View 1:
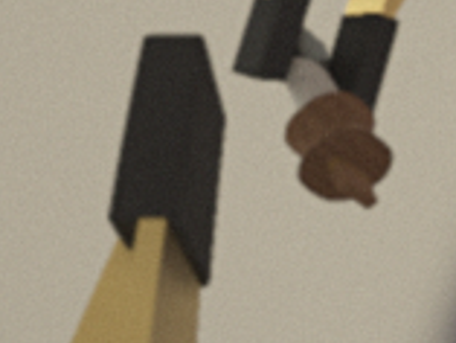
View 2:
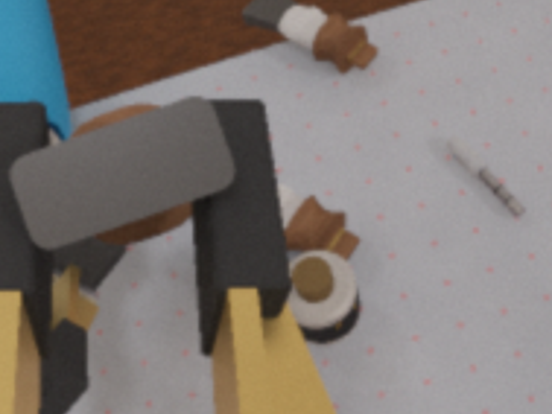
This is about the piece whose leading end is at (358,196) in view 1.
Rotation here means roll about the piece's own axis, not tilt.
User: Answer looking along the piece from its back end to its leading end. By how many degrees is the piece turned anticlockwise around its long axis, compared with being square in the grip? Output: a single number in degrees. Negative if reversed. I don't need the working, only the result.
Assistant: 18.8
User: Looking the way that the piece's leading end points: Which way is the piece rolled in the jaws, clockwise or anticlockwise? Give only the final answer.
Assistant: Anticlockwise
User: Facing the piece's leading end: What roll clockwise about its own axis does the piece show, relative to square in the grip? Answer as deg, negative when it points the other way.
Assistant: 18.8
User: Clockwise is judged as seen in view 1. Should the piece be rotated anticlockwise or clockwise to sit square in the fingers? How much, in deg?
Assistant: Anticlockwise, 18.8°
